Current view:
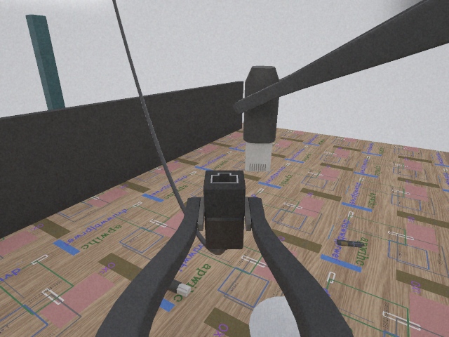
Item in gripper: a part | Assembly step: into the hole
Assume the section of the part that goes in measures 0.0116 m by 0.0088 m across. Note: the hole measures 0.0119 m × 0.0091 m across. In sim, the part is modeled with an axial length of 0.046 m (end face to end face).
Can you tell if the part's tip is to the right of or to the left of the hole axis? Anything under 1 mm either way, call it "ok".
Right
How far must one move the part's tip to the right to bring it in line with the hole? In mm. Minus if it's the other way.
-15.6
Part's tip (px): (257, 168)
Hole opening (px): (224, 179)
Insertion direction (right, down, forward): [0.00, 0.89, 0.46]
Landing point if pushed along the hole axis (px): (256, 179)
